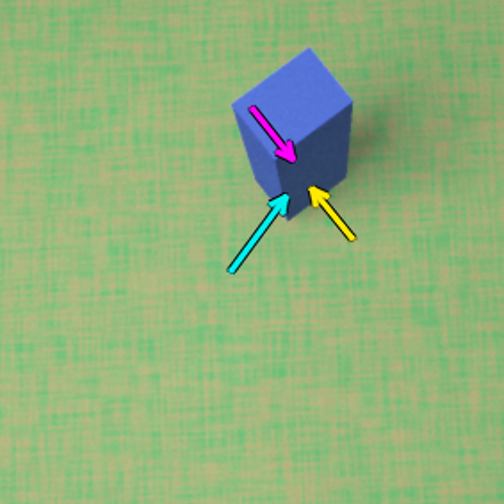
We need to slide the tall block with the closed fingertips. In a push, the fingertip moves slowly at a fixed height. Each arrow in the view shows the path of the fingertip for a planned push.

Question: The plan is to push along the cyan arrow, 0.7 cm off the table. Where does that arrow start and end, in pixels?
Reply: From [231, 270] to [285, 197]

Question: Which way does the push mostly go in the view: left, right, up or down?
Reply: up

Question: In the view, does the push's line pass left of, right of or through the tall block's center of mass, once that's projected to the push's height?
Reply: Through it

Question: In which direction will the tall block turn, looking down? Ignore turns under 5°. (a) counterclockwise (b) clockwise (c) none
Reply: c
